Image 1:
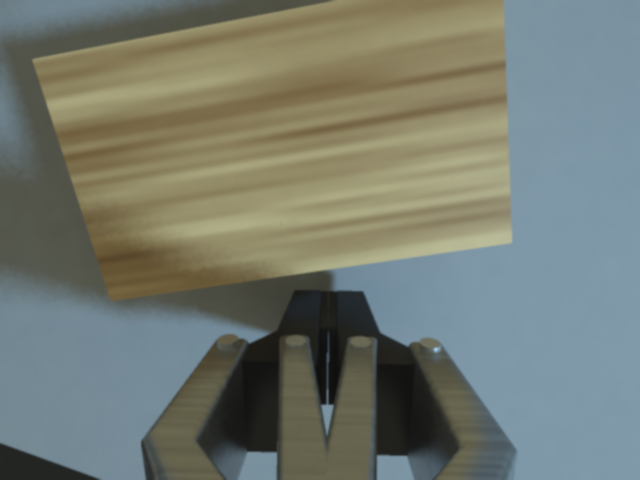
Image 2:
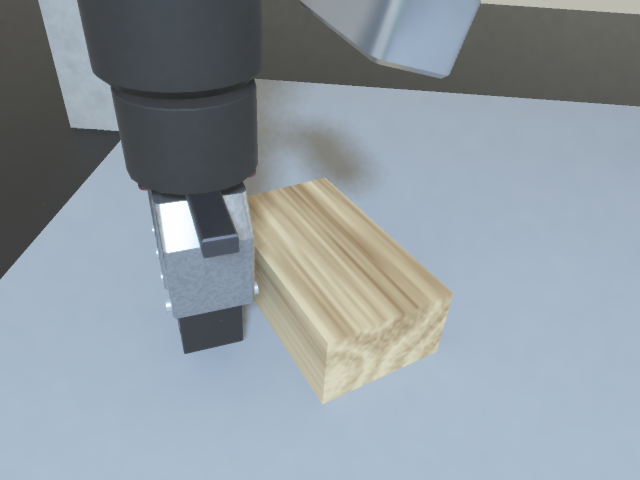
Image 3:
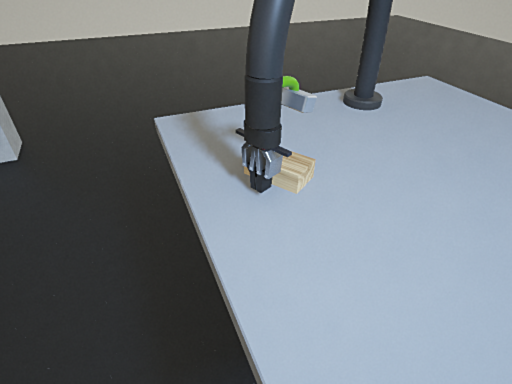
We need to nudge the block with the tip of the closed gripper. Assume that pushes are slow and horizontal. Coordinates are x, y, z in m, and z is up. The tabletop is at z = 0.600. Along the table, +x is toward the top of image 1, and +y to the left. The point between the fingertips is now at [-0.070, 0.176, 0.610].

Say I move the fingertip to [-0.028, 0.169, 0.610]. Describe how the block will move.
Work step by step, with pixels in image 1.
The push goes from [328, 324] to [353, 197].
In image 1, it goes mostly up.
The center of mass is at [290, 153].
The push's line passes right of the center of mass.
Pushing up, right of the center of mass, turns it counterclockwise.
Answer: It slides, and turns counterclockwise by about 10° (seen from above).
